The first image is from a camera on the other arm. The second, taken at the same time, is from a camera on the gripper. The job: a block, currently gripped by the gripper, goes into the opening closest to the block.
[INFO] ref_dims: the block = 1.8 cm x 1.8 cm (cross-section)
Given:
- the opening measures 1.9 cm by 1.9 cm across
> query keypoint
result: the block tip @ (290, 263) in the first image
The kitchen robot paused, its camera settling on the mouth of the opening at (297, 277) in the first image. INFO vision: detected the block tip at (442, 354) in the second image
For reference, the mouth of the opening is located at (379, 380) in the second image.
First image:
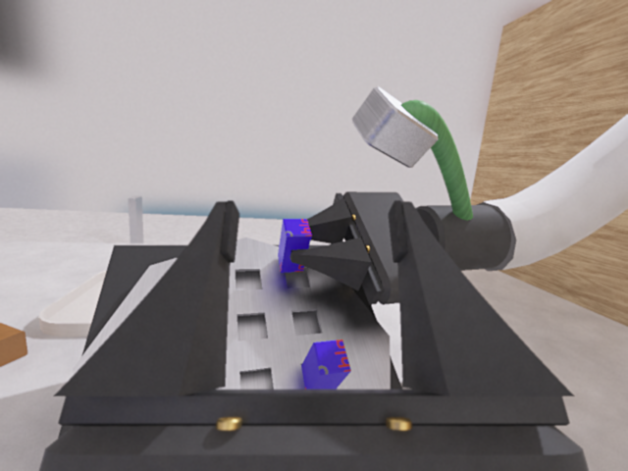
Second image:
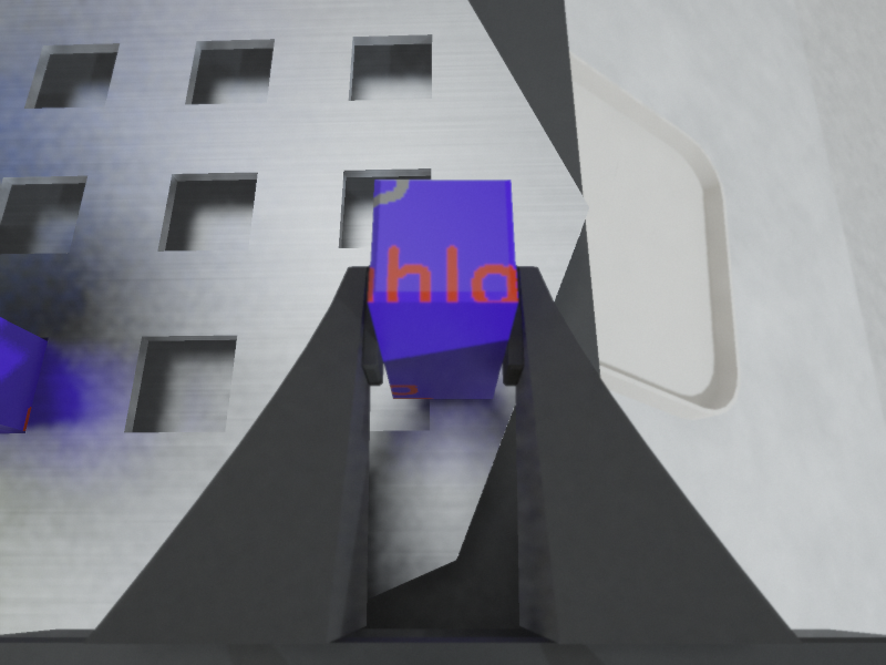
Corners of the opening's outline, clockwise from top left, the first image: (283, 268), (306, 267), (311, 287), (287, 288)
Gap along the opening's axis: 1.9 mm
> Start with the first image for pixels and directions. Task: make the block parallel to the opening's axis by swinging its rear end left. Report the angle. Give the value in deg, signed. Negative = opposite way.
-4
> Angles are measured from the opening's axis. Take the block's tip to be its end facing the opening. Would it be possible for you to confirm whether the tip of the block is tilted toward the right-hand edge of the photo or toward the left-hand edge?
It is tilted toward the right-hand edge.
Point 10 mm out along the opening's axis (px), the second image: (371, 365)
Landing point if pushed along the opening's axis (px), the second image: (443, 357)
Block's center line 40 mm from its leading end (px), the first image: (296, 227)
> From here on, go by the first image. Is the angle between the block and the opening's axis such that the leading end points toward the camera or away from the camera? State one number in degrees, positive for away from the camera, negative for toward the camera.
-1
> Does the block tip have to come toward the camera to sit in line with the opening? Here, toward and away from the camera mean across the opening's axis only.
Yes
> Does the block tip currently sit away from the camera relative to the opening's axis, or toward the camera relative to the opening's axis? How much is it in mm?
Away, 9.4 mm
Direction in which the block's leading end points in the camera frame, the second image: [0.00, 0.40, 0.92]
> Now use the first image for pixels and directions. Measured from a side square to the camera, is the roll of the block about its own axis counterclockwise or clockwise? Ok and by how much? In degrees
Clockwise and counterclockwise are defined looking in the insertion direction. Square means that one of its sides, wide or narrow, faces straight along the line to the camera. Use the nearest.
Counterclockwise, 17 degrees
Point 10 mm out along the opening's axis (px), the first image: (300, 269)
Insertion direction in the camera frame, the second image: [0.03, 0.35, 0.94]
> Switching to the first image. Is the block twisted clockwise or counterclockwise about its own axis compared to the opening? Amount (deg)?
0 degrees
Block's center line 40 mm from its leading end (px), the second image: (442, 239)
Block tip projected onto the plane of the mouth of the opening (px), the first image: (289, 265)
